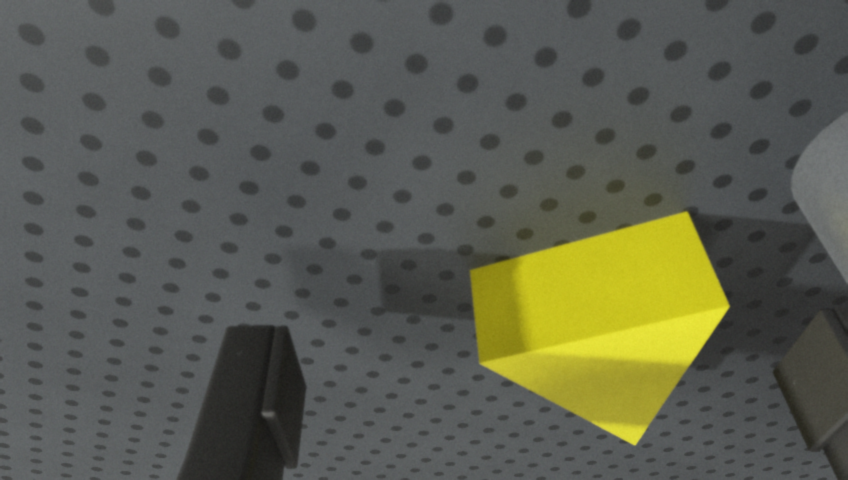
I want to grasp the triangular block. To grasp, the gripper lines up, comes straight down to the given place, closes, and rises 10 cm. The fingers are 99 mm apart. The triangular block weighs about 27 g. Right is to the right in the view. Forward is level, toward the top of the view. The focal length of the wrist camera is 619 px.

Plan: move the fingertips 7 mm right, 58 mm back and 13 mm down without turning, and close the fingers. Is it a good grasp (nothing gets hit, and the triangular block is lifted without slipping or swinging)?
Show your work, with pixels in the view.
Open fingertips: (358, 426) and (707, 415)
Their height above the table: 9 mm
Way in: clear.
Between the pads: nothing. They close 4 mm to the side of it.
Answer: No
